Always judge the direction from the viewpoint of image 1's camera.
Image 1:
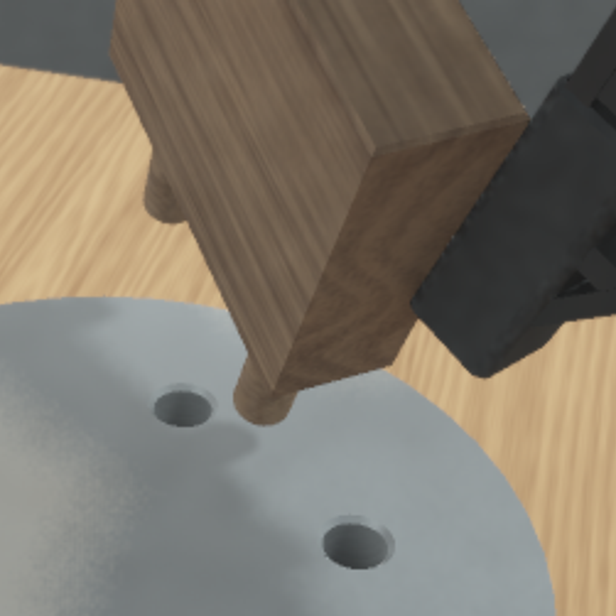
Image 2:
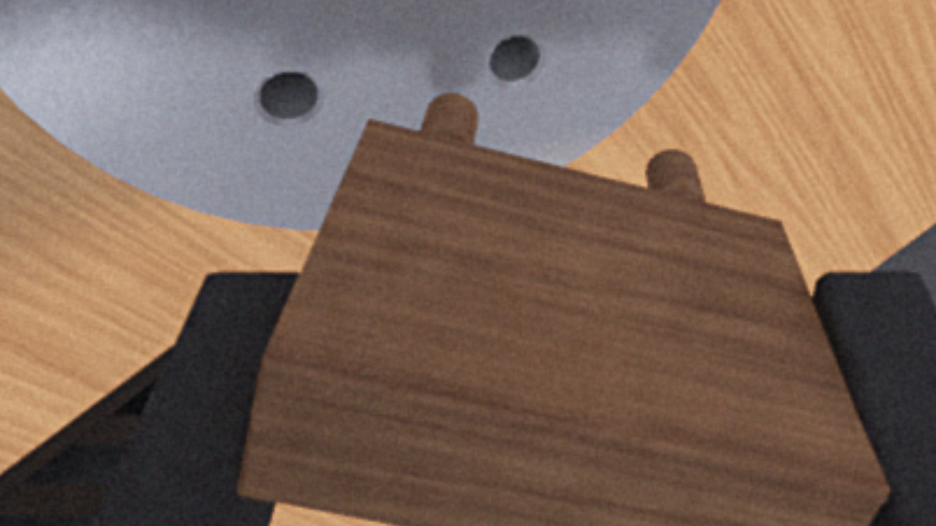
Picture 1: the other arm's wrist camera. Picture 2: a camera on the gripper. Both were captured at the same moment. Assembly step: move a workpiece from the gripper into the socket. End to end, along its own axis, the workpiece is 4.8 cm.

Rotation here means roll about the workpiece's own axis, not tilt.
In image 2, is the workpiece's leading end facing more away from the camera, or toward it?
away

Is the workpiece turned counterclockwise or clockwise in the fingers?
clockwise

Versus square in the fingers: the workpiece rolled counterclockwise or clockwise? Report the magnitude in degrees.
clockwise, 16°
